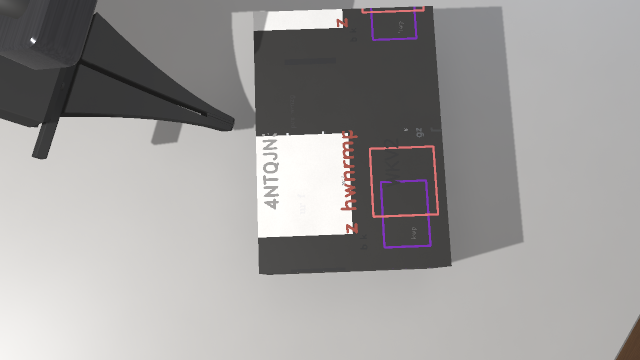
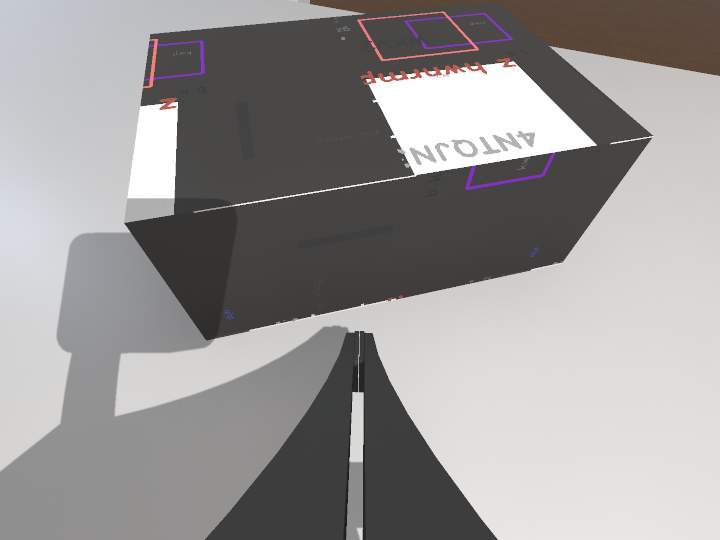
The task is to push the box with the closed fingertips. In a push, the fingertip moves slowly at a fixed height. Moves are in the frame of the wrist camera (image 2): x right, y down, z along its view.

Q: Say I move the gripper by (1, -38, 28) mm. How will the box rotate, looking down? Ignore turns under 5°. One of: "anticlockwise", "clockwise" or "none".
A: none

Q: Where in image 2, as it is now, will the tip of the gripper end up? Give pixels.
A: (362, 244)

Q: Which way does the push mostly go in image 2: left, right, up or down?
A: up

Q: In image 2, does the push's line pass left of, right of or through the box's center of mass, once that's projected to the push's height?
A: Through it

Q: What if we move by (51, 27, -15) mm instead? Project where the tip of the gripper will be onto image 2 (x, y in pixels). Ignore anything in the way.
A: (517, 439)
